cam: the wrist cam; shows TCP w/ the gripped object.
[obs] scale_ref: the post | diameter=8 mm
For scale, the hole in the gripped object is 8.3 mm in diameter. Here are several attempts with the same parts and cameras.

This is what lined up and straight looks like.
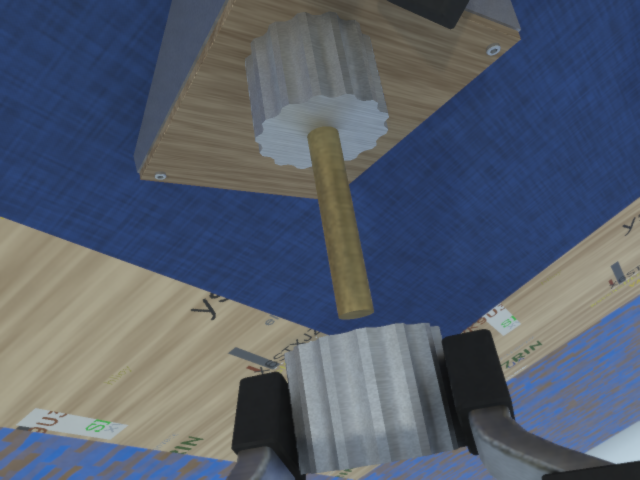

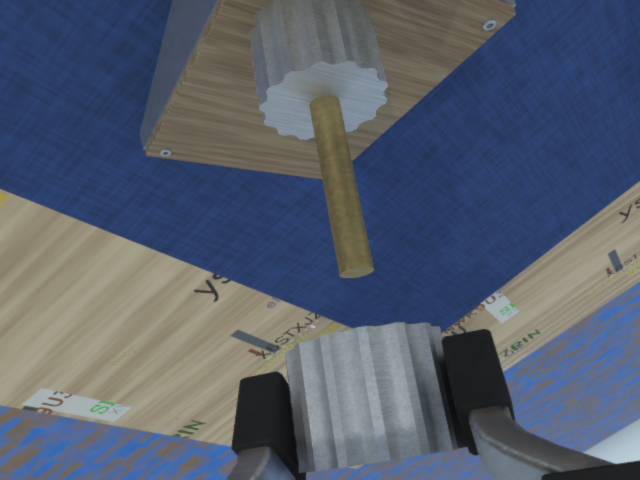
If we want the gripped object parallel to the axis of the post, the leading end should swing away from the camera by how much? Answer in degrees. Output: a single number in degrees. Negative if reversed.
-1
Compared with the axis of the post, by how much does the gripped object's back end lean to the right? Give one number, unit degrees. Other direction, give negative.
-1
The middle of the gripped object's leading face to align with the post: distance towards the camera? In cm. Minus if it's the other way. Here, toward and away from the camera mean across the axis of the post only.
-0.2
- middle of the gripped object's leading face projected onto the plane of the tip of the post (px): [349, 272]
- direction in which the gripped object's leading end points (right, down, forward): [-0.14, -0.92, 0.37]

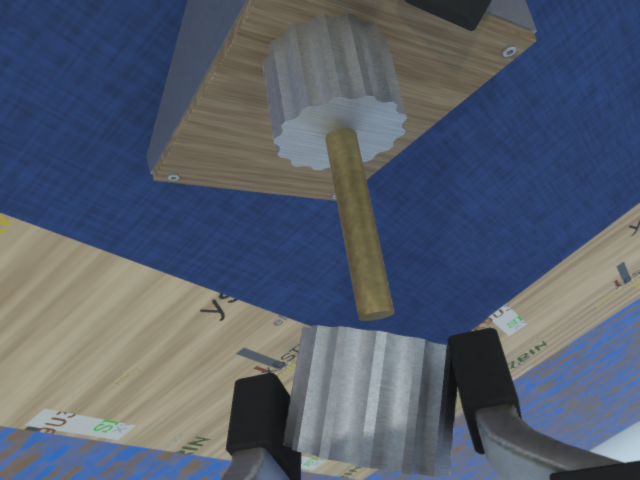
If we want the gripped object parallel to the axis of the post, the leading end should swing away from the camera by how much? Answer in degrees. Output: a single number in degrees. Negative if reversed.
+2
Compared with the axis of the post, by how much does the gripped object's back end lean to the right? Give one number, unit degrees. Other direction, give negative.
-19
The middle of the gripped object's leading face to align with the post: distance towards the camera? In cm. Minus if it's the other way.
-0.1
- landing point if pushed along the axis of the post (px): [374, 314]
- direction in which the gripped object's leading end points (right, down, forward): [0.16, -0.95, 0.27]

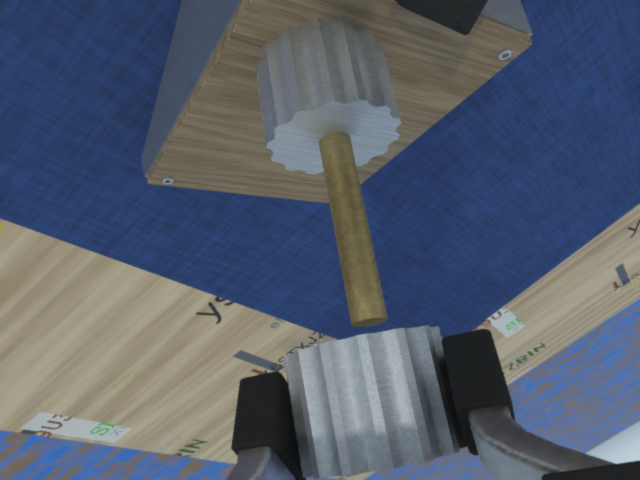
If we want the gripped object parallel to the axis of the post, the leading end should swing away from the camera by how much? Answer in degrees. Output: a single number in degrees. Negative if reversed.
+4
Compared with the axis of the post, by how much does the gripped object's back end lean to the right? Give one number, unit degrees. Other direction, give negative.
+1
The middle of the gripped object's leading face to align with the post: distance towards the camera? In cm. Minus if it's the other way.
-0.1
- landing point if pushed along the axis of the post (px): [357, 324]
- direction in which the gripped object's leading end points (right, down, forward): [-0.18, -0.94, 0.29]

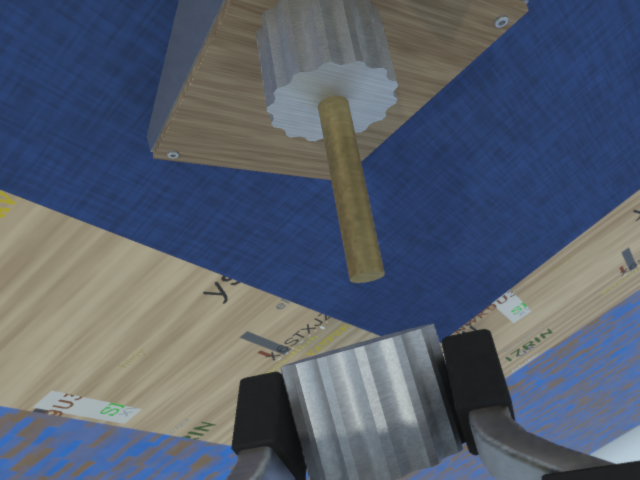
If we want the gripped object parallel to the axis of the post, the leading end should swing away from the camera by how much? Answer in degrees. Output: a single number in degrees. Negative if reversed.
+11
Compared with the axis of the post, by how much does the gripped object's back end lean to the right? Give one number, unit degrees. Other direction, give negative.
+5
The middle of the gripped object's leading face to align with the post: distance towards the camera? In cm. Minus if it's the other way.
-0.1
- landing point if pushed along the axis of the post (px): [344, 279]
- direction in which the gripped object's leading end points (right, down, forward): [-0.27, -0.95, 0.17]

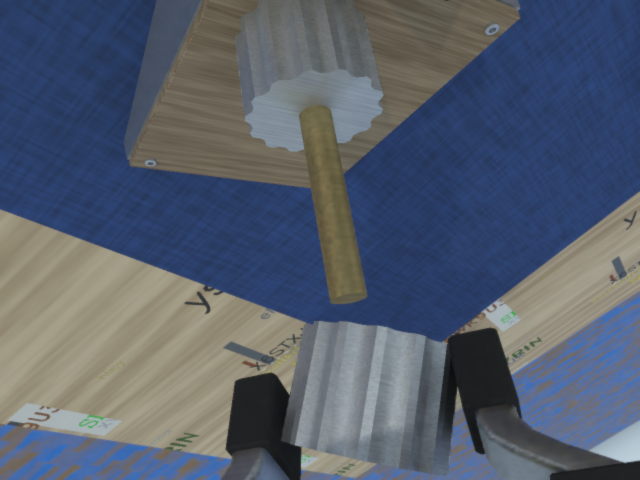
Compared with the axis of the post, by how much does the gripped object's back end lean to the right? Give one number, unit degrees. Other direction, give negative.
-20
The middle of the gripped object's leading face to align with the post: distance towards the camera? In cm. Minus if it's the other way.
+0.6
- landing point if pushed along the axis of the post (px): [372, 300]
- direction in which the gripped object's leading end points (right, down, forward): [0.19, -0.93, 0.32]

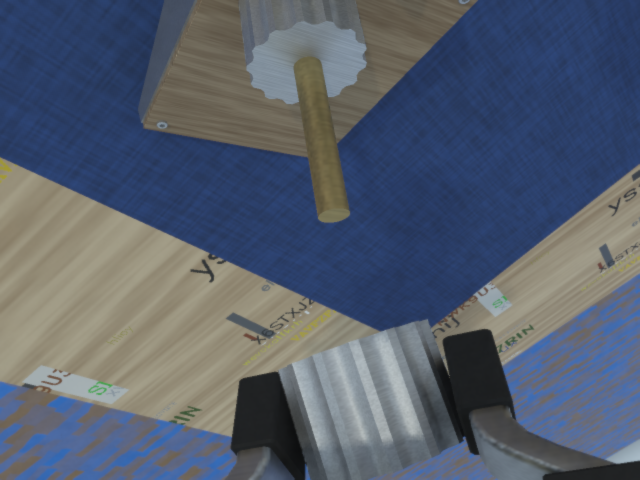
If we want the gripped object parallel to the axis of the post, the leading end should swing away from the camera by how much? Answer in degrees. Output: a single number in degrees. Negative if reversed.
+8
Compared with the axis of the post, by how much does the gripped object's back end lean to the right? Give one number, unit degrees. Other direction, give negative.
+9
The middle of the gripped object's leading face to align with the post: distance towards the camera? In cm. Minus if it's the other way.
-0.5
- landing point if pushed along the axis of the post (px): [328, 208]
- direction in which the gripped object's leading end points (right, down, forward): [-0.31, -0.92, 0.25]

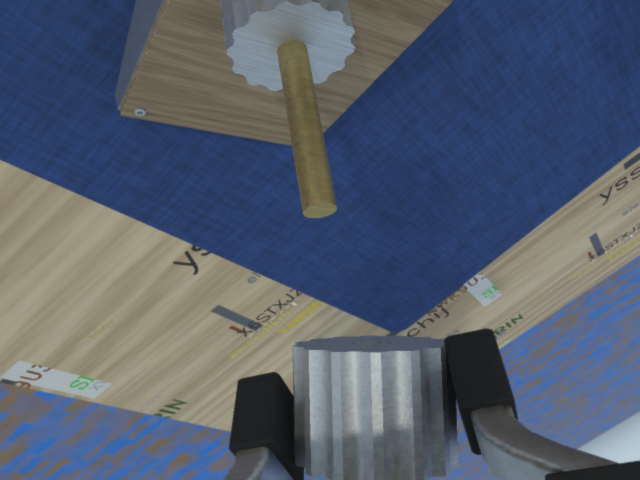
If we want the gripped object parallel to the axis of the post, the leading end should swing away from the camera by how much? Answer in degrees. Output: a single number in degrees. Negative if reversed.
+15
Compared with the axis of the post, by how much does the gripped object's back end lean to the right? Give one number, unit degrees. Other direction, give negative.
-9
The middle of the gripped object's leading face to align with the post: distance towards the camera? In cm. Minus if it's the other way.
+0.1
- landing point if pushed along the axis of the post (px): [345, 207]
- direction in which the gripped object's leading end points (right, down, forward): [-0.02, -1.00, 0.09]
